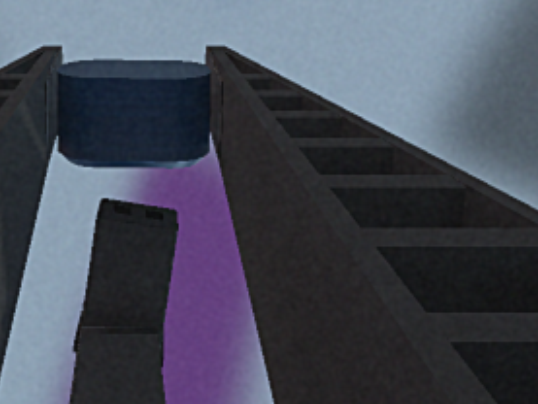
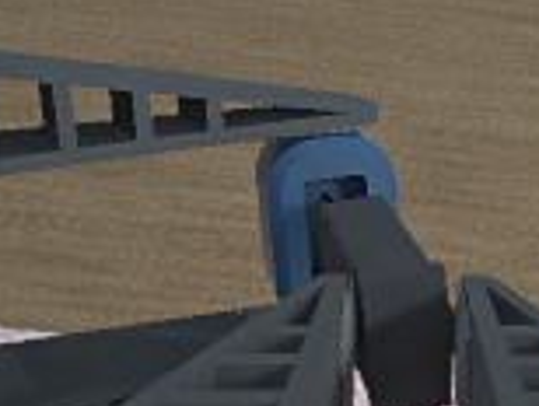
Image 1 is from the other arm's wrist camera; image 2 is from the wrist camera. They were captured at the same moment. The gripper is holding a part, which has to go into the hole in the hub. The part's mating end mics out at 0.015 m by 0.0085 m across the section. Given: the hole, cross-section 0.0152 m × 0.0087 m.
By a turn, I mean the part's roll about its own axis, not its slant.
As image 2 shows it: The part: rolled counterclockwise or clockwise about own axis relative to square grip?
counterclockwise
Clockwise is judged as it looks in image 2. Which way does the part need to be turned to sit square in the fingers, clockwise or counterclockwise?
clockwise
